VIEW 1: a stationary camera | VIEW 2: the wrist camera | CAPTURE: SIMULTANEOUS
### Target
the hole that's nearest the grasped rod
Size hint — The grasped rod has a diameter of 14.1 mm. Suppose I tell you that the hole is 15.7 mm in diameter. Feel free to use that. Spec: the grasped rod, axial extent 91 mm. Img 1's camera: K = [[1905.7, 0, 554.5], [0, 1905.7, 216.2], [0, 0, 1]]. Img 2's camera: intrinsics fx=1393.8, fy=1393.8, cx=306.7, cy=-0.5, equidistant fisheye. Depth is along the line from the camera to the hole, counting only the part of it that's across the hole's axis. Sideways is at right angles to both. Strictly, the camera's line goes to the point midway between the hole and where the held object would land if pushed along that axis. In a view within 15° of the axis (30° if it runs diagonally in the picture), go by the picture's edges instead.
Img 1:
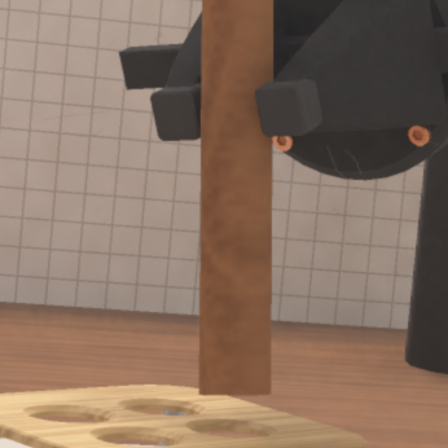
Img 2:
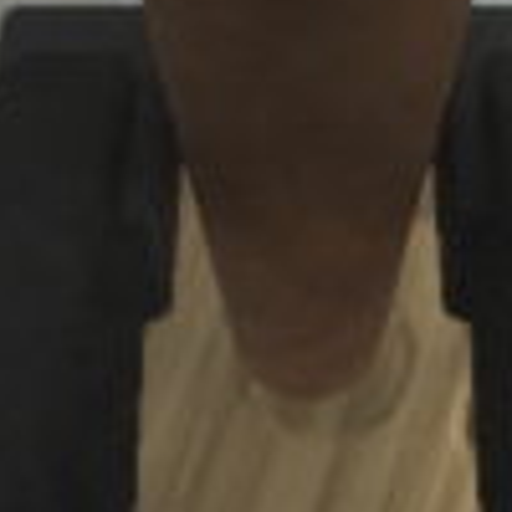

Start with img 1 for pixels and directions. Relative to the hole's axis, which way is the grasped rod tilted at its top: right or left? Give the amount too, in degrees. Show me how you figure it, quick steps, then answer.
Tip at (235, 394)
50 mm back along its center line: (236, 142)
If it were straight, that would be at (258, 142)
The difference has a component of 21.6 px left
At about 5.13 px/mm, that's 21.6 / 5.13 = 4.2 mm
Its top leans asin(4.2 / 50) = 5° that way, so its tip points right
=> Left, 5 degrees
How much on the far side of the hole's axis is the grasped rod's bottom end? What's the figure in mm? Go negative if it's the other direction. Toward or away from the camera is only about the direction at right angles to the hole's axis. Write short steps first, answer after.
Img 1: tip at (235, 394), hole at (231, 428)
Img 2: tip at (307, 326), hole at (323, 355)
Let g be the gap along the axis, d the offset away from img 1's camera, and s the offset to the right in img 1
s ≈ 0.1 mm
In img 1 it looks 6.7 mm out along the axis: 0.98 g + 0.19 d = 6.7
In img 2 it looks 3.1 mm out along the axis: 0.28 g - 0.96 d - 0.06 s = 3.1
Solving: g = 7.1 mm, d = -1.2 mm
=> -1.2
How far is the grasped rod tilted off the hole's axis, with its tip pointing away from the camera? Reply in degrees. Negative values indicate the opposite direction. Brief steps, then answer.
If it were straight, the grasped rod would be seen about 80° from end-on
It's seen about 88° from end-on
Its top leans 88 - 80 = 8° away from the camera, so its tip points towards the camera
=> -8
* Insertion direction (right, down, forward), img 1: [-0.10, 0.99, 0.07]
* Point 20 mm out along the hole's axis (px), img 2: (292, 297)
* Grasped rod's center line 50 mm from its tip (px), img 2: (307, 161)
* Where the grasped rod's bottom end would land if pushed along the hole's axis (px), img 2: (317, 345)
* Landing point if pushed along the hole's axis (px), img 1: (231, 429)
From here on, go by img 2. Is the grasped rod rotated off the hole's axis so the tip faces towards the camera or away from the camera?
Away
